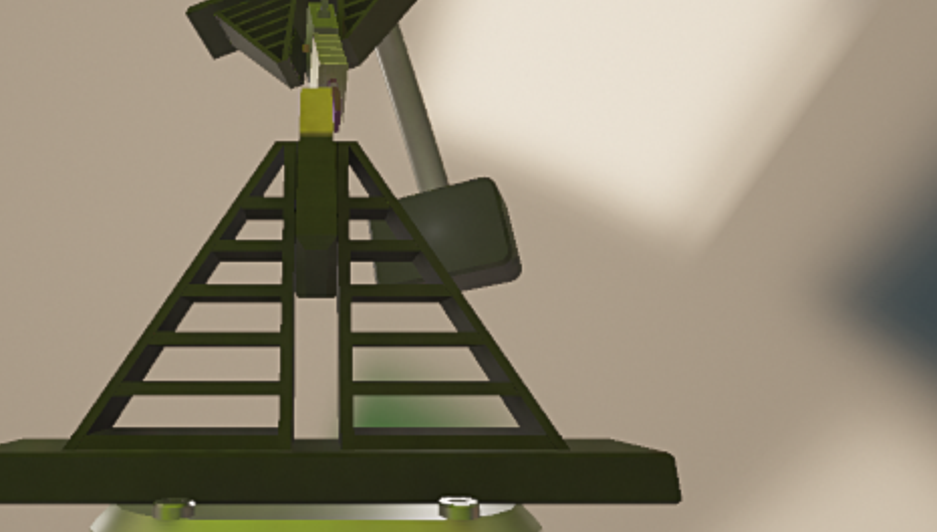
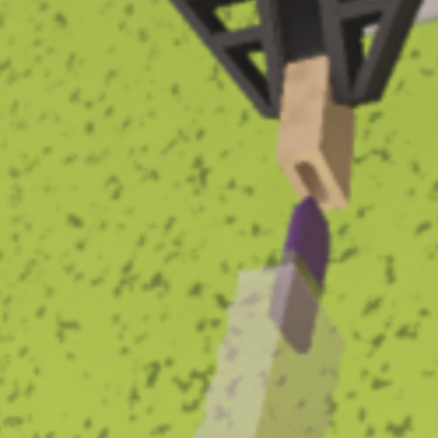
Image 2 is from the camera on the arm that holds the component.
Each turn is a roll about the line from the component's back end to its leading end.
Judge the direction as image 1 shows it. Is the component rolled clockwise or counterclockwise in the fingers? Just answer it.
Clockwise
